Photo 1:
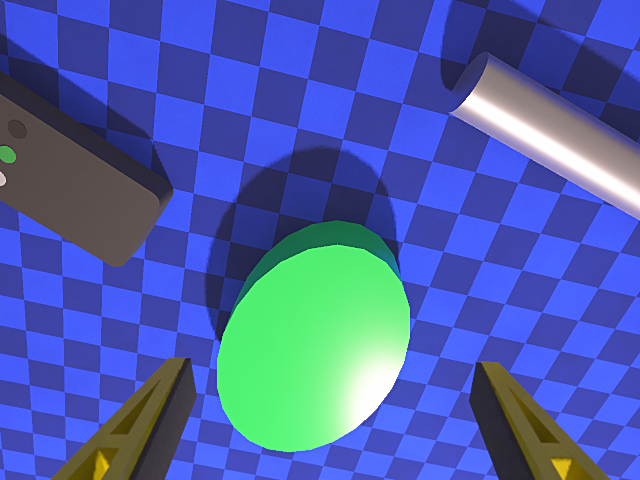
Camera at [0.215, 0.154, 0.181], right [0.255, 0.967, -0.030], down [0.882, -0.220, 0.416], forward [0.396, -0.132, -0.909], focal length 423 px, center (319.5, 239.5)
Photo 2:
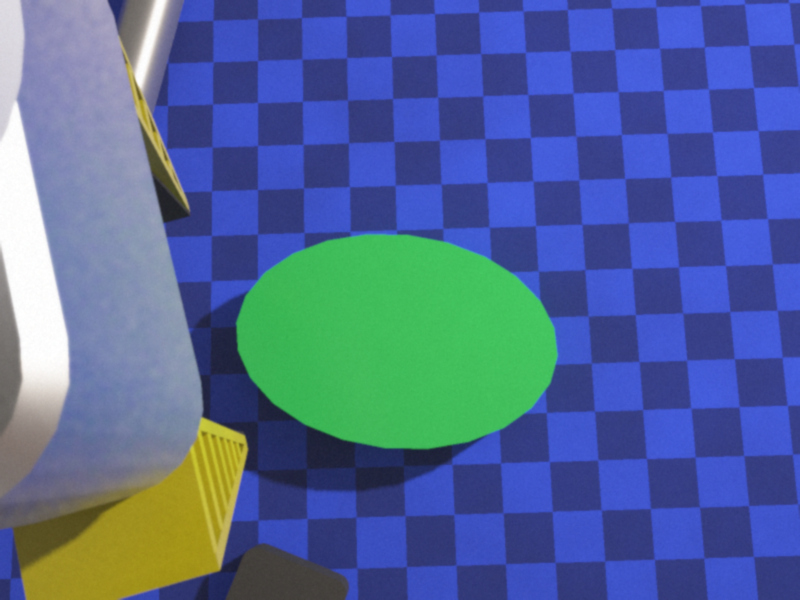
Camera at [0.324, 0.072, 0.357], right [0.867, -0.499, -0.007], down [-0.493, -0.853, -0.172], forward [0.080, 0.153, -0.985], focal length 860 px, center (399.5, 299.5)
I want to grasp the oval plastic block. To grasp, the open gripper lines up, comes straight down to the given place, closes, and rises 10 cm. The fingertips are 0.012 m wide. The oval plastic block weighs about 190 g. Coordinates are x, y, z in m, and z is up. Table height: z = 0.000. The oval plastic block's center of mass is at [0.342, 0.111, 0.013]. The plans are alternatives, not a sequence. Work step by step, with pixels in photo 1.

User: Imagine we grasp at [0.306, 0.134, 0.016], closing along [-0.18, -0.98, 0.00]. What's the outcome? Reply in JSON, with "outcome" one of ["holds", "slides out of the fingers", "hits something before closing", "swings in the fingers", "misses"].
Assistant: Open fingertips: [264, 279] and [417, 270]
Their height above the table: 0.016 m
Way in: a finger hits the oval plastic block at [262, 303].
Answer: {"outcome": "hits something before closing"}

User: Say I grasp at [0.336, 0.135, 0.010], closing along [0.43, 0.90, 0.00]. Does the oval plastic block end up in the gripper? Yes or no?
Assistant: Open fingertips: [286, 308] and [423, 332]
Their height above the table: 0.010 m
Way in: a finger hits the oval plastic block at [279, 339].
Answer: No
